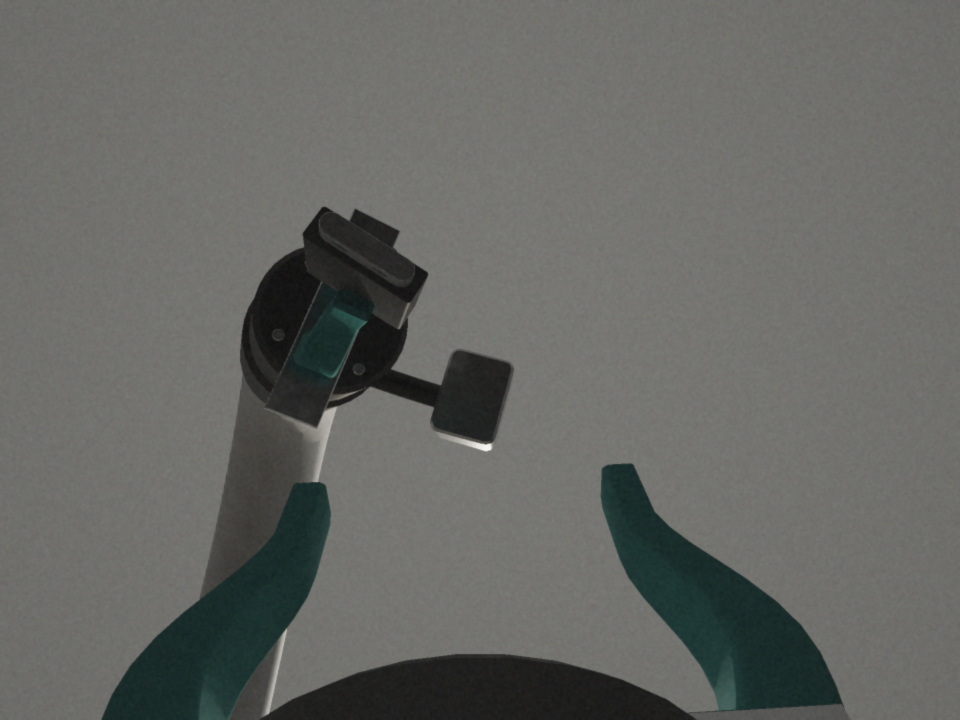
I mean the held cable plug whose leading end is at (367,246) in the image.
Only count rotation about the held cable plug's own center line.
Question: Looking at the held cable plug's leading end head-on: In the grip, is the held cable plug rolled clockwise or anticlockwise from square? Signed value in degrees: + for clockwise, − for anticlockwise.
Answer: 11
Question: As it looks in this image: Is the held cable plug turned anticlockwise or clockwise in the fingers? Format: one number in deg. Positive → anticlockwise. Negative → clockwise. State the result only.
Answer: -11
